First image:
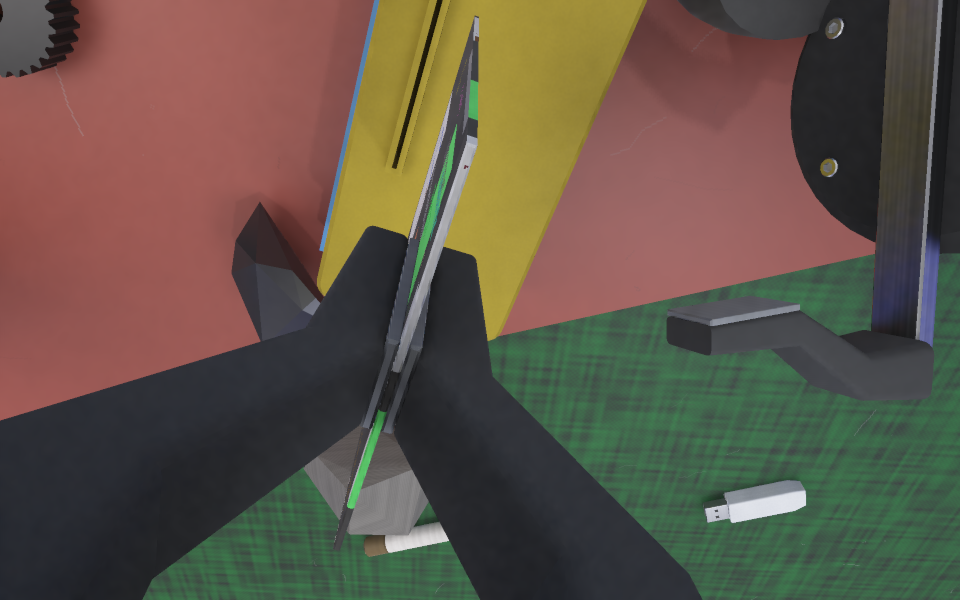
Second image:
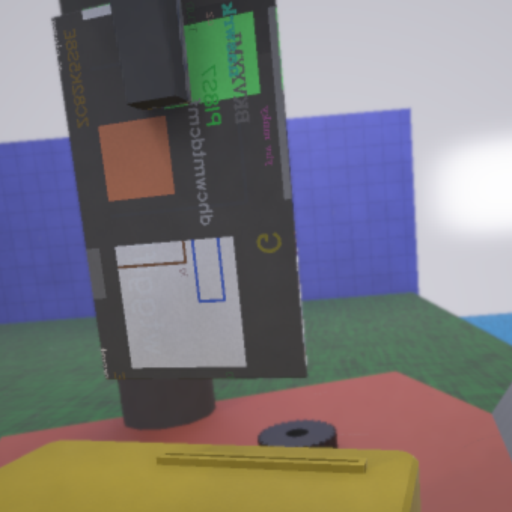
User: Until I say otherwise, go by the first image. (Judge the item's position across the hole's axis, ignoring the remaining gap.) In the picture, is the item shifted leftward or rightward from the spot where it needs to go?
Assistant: It's shifted rightward.

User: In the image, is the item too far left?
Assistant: No

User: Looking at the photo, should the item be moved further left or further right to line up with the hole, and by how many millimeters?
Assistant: Further left, 5 mm

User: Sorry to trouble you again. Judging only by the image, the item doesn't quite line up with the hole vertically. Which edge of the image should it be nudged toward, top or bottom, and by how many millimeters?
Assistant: Top, 11 mm

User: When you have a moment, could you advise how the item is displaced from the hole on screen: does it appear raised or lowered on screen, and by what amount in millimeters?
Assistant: Lowered, 11 mm
